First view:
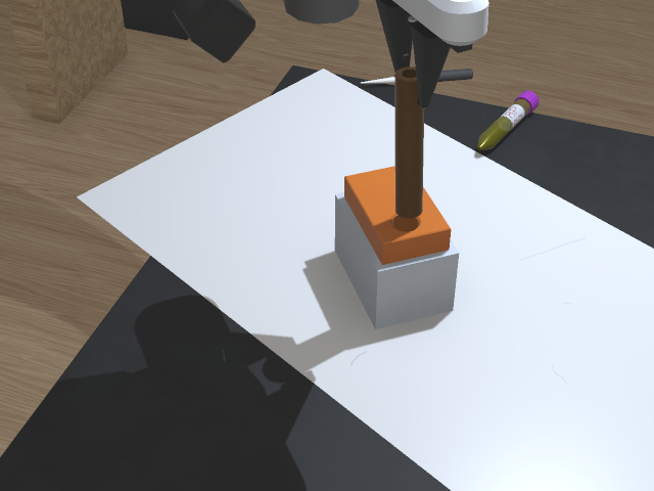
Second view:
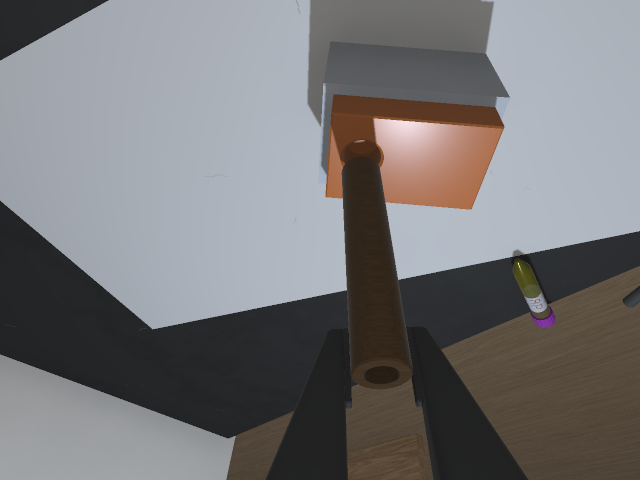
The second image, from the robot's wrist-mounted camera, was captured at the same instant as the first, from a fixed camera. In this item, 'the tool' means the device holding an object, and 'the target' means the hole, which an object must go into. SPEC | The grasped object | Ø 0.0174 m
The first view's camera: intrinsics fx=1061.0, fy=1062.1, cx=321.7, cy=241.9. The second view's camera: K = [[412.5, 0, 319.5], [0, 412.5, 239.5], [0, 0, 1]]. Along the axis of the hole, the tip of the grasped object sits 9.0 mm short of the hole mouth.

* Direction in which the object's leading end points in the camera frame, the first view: [0.04, 0.79, 0.61]
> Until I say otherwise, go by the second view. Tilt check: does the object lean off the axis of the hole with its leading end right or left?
Left
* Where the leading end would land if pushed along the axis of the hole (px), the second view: (361, 161)
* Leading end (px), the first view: (408, 210)
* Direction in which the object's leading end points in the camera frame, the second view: [0.01, -0.69, 0.72]
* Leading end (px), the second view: (360, 173)
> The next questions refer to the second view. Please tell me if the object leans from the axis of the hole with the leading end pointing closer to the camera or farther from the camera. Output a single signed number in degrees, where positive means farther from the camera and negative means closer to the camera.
1
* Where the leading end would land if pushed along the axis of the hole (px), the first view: (408, 221)
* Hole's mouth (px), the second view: (361, 158)
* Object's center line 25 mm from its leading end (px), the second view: (364, 208)
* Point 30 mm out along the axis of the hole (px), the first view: (407, 184)
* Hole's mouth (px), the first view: (405, 221)
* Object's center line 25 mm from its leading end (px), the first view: (409, 178)
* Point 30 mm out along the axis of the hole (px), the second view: (361, 198)
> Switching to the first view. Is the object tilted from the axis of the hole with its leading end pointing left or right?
Right
